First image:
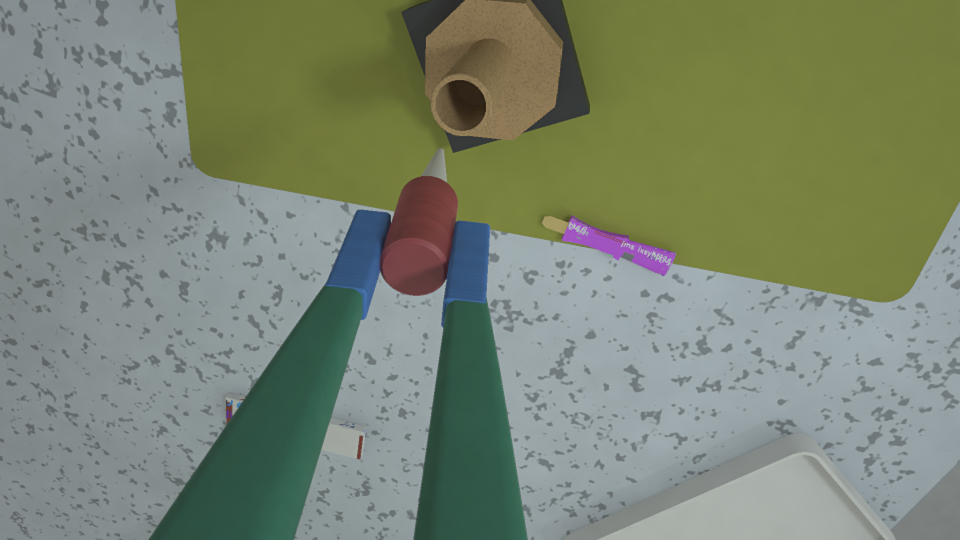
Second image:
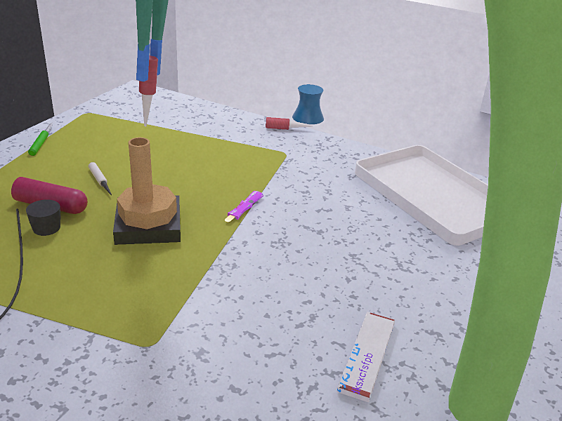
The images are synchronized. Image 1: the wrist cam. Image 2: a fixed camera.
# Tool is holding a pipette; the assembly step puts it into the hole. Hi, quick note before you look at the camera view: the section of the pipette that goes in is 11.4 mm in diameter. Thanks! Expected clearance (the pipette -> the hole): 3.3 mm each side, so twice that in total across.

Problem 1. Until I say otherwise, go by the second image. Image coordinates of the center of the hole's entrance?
[138, 141]
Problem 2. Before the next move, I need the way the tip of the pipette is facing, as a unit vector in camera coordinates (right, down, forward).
[-0.15, 0.88, 0.46]
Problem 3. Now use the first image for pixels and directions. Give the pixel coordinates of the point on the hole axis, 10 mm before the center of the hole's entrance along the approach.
[455, 113]
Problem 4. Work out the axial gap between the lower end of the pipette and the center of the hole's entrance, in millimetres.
21 mm
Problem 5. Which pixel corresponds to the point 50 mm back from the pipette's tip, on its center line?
[423, 226]
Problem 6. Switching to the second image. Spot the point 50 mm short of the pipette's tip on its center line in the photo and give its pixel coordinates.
[148, 78]
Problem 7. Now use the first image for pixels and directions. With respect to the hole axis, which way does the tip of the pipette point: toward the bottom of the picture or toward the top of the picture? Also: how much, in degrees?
up, 4°
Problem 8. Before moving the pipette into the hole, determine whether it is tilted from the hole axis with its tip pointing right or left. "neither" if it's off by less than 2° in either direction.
left
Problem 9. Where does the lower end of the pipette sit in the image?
[440, 151]
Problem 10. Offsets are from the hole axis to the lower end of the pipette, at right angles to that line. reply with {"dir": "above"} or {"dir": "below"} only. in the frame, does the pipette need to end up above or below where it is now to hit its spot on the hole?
{"dir": "above"}
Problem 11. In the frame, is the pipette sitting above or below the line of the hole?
Below
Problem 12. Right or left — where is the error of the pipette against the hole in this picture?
Left
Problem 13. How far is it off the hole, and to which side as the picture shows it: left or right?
3 mm to the left
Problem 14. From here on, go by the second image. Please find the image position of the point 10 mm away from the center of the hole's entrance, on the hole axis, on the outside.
[138, 133]
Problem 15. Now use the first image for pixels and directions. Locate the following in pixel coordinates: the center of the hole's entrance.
[460, 105]
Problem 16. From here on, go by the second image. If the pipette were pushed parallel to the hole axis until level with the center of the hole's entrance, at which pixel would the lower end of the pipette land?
[146, 144]
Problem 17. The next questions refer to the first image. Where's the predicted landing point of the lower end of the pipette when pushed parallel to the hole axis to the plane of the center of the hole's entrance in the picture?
[452, 132]
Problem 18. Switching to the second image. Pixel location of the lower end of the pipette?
[145, 126]
